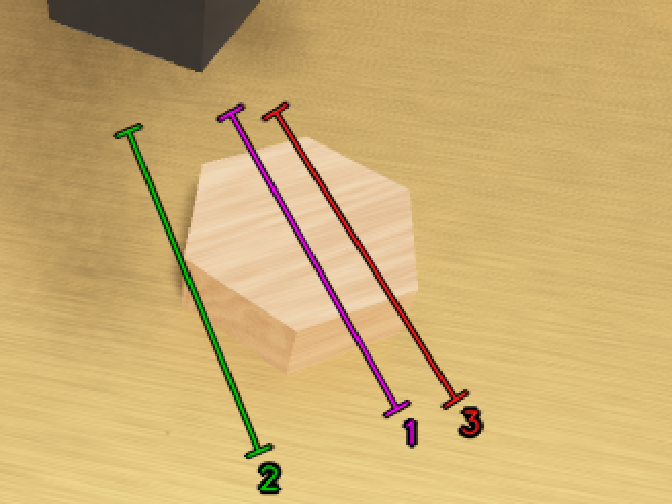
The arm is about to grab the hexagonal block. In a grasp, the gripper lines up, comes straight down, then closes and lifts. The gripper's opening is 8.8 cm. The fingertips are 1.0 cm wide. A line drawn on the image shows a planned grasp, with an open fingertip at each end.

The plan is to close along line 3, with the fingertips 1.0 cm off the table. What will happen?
It's held firmly, and lifts cleanly.
